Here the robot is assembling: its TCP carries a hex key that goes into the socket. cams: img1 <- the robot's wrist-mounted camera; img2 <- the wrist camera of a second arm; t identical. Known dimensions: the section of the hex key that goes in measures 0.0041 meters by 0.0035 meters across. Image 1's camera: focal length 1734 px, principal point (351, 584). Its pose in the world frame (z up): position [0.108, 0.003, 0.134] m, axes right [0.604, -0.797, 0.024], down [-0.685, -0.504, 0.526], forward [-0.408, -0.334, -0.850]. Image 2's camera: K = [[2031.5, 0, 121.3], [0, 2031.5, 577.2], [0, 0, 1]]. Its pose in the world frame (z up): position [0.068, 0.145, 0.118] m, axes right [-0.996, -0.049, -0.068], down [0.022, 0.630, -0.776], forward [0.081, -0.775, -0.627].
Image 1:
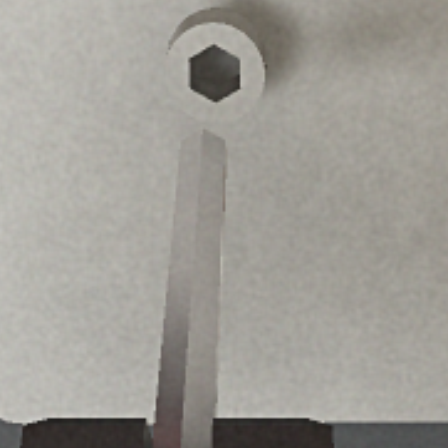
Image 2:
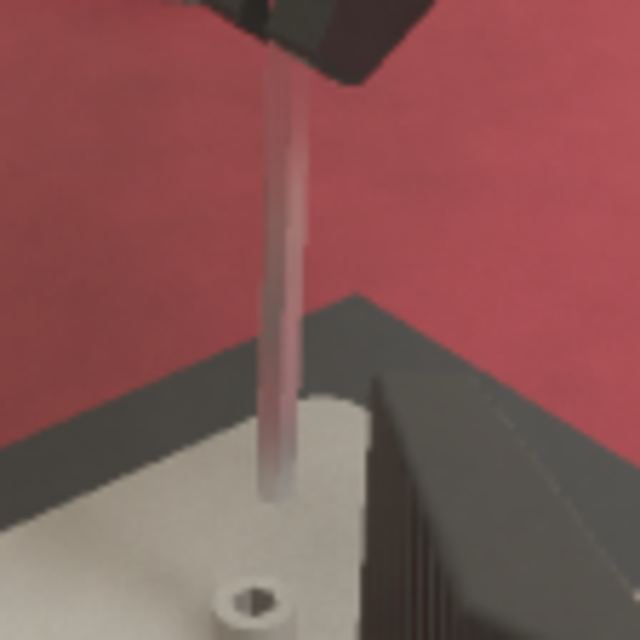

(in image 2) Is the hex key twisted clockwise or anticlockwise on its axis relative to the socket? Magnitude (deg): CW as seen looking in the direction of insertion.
0.4 deg clockwise

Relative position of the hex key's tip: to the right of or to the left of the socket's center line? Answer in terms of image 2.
Right

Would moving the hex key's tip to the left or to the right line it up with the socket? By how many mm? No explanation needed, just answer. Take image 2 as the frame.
2 mm left

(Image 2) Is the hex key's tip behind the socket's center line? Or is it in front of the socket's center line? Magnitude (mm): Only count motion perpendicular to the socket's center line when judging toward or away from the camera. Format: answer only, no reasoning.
1 mm behind

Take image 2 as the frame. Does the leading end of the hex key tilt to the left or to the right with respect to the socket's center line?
Left

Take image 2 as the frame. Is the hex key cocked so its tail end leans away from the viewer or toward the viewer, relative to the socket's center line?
Away
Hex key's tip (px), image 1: (203, 151)
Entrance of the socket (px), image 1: (214, 73)
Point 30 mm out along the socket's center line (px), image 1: (196, 192)
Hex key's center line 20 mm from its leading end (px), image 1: (196, 262)
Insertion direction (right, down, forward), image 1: [-0.02, -0.53, 0.85]
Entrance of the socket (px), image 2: (254, 601)
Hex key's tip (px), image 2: (274, 494)
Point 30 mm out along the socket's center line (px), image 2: (245, 353)
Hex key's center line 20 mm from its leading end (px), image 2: (280, 314)
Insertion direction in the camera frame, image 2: [0.07, 0.78, 0.63]
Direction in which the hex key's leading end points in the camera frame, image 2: [0.02, 0.81, 0.58]
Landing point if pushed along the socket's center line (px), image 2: (277, 593)
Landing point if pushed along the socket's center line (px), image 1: (210, 104)

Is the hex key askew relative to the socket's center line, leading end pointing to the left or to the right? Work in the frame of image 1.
Left

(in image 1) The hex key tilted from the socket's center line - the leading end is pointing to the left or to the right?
Left
